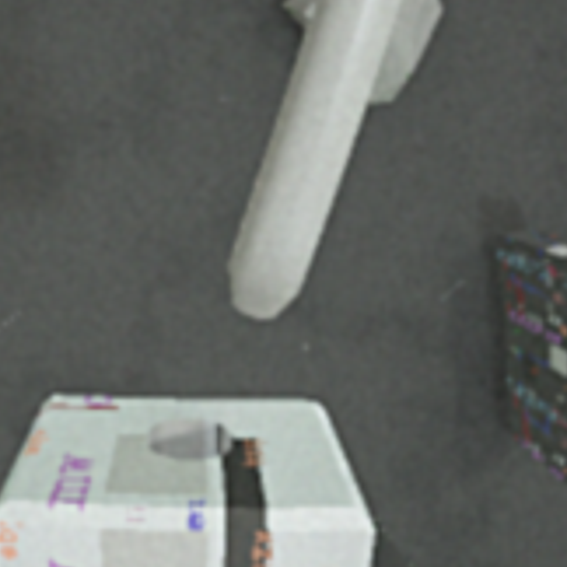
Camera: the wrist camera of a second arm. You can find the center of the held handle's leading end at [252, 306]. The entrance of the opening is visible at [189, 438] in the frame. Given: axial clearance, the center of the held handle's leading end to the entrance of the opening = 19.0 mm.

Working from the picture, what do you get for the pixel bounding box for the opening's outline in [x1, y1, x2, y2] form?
[147, 418, 230, 460]
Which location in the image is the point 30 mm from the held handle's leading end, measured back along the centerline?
[337, 61]
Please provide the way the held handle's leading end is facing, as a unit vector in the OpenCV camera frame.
[-0.29, 0.91, 0.31]
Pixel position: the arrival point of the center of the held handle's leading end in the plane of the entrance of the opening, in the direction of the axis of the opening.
[245, 453]
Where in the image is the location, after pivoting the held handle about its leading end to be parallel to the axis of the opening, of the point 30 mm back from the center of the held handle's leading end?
[260, 48]
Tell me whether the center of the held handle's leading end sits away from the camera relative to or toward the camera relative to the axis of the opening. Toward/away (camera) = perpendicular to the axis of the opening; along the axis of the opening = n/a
toward
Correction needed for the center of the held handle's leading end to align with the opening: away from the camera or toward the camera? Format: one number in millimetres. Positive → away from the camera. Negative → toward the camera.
4.1
